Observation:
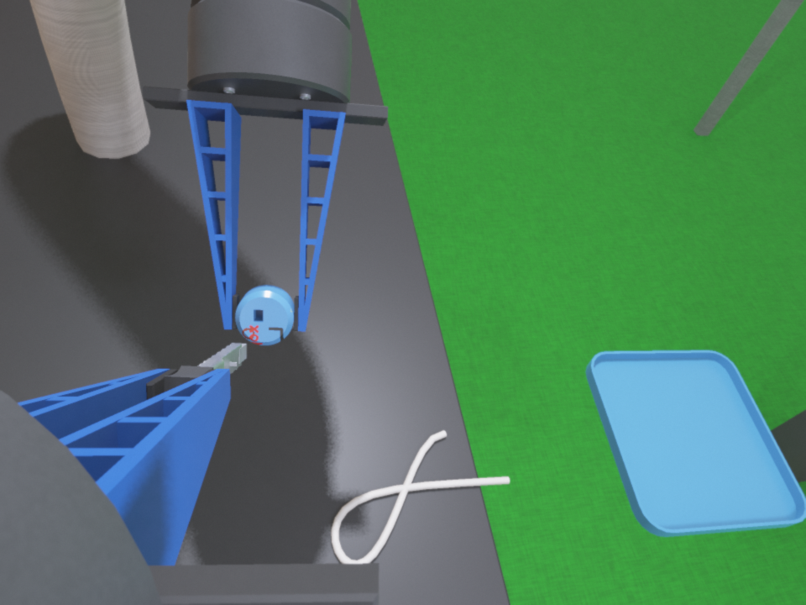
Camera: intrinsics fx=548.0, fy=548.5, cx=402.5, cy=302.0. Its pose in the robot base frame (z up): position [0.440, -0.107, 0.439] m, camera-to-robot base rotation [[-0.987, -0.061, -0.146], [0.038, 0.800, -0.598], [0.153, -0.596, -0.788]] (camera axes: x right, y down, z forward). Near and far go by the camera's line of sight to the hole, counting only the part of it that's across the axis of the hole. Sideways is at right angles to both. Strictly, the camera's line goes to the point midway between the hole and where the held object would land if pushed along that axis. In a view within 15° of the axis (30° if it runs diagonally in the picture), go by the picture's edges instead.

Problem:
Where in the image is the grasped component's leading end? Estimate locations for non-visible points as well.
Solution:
(242, 350)

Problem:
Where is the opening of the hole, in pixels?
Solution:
(258, 315)

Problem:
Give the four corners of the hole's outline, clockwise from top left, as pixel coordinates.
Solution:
(253, 309), (263, 309), (263, 322), (253, 321)

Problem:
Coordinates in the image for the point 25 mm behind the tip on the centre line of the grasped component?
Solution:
(223, 364)

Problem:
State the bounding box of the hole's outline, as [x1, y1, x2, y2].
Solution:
[253, 309, 263, 322]

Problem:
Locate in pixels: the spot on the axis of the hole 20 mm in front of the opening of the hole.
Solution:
(252, 327)

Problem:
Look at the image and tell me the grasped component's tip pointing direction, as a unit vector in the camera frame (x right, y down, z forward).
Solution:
[-0.03, -0.11, 0.99]

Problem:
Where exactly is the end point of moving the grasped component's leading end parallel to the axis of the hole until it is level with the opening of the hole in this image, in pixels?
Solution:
(258, 316)

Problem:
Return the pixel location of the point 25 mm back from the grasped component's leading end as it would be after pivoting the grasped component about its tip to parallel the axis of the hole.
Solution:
(231, 372)

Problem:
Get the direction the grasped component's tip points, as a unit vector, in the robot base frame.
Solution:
[-0.11, -0.69, -0.72]

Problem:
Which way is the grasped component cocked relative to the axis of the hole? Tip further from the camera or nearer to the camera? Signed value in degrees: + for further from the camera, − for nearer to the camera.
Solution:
4.1

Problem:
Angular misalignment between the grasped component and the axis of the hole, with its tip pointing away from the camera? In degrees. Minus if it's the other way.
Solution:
4.1

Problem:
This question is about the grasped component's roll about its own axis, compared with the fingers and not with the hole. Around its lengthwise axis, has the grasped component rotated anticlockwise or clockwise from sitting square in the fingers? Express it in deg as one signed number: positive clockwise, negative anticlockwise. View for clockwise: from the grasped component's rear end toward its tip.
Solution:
2.8

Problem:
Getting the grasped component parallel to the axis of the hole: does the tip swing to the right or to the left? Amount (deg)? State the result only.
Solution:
left, 8.4 deg

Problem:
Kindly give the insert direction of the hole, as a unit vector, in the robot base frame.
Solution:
[0.00, -0.77, -0.63]

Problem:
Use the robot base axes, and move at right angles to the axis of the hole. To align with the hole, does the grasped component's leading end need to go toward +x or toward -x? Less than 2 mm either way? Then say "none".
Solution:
none

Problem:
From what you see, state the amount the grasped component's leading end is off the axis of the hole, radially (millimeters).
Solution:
0.1 mm
